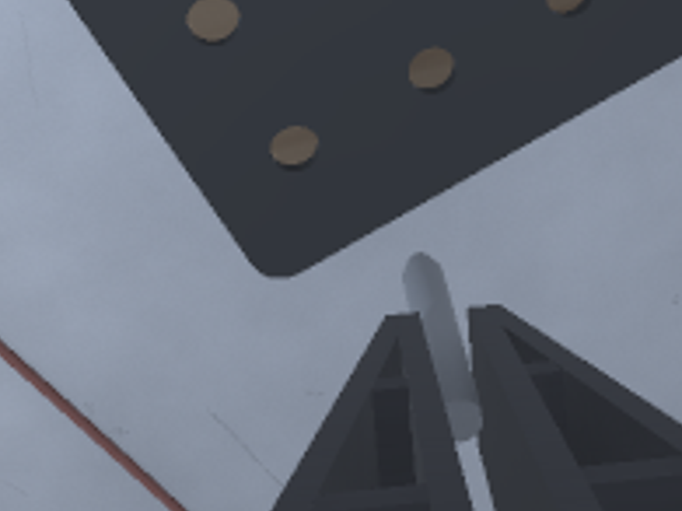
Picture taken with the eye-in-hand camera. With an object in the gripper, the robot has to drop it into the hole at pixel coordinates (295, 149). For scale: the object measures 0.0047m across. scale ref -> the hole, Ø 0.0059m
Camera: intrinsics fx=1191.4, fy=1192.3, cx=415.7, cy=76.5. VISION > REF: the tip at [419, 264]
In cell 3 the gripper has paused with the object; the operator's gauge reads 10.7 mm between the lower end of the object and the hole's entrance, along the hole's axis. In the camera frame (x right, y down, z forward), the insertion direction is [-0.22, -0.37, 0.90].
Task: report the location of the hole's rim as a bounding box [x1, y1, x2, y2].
[270, 126, 319, 171]
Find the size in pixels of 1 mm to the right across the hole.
8.6
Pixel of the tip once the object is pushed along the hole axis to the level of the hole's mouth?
[400, 219]
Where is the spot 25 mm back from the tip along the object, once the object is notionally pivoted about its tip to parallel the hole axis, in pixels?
[477, 397]
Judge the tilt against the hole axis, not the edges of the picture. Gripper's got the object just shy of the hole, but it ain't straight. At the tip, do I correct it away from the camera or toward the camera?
Toward
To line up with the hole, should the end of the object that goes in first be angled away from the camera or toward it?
toward
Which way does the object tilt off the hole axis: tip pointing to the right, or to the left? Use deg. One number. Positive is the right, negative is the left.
5.0
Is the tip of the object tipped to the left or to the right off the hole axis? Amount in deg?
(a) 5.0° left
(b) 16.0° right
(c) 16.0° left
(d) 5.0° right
d
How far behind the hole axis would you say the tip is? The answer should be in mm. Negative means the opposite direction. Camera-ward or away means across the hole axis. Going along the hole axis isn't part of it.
14
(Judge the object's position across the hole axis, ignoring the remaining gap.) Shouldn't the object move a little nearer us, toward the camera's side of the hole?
Yes
